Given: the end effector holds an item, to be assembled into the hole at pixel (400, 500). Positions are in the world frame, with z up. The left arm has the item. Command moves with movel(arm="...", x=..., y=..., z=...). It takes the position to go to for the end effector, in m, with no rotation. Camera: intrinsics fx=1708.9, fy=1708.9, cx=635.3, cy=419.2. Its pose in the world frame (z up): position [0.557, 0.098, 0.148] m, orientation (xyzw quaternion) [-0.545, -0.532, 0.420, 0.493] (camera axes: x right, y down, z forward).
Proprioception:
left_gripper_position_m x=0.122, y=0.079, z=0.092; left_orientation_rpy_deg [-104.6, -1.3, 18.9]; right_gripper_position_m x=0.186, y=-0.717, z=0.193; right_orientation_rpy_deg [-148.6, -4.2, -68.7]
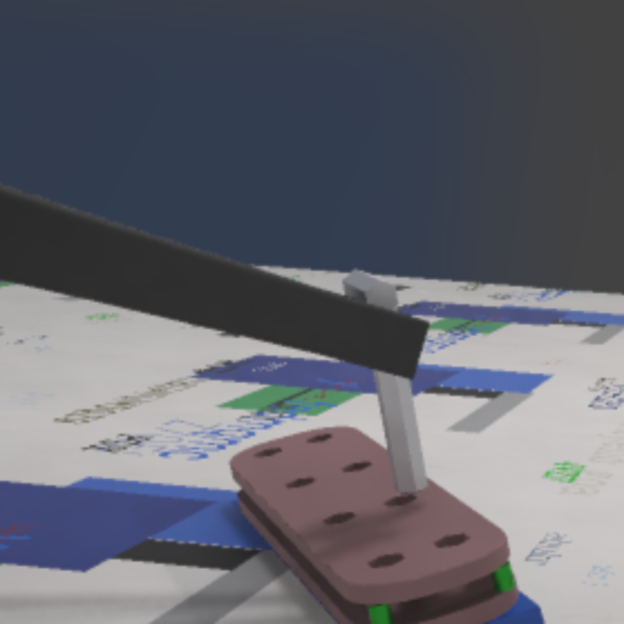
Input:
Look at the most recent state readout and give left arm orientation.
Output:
[-104.6, -1.3, 18.9]
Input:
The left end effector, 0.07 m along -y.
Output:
movel(arm="left", x=0.122, y=0.009, z=0.092)
